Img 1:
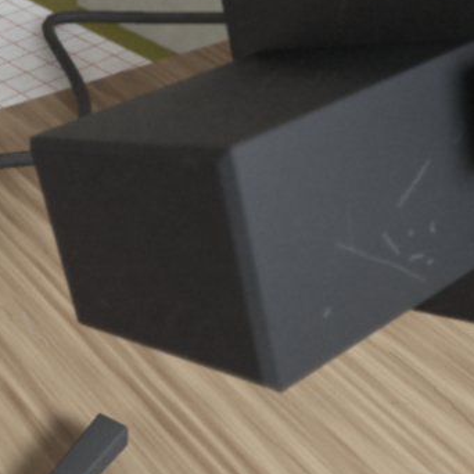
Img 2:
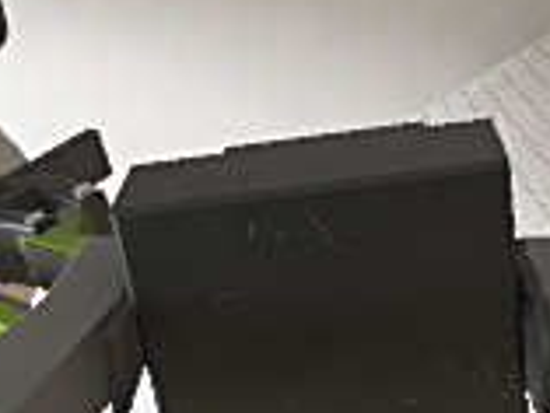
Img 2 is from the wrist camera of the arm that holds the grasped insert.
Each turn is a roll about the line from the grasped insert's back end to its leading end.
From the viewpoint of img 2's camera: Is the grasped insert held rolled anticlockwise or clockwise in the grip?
Anticlockwise
